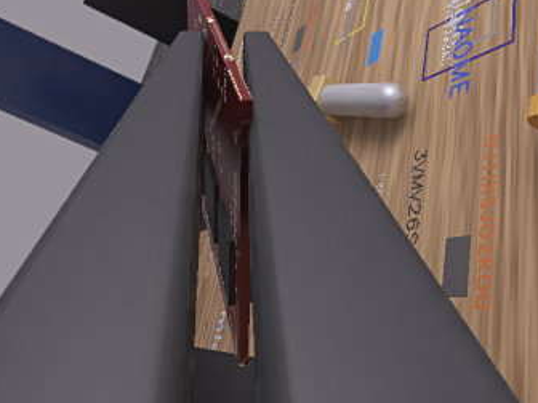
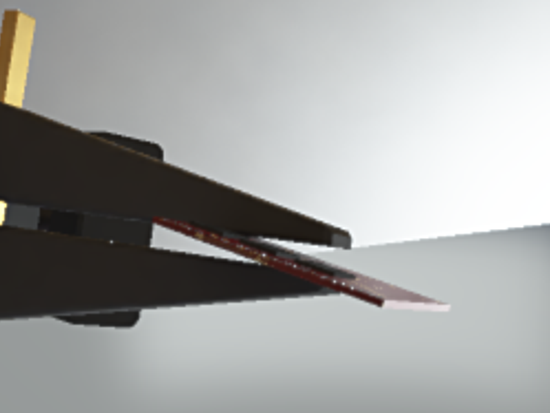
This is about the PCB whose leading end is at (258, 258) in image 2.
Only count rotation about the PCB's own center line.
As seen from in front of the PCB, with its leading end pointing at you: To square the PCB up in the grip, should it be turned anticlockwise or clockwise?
anticlockwise

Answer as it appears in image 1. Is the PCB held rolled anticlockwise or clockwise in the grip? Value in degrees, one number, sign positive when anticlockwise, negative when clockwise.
10

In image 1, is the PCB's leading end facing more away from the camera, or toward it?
away
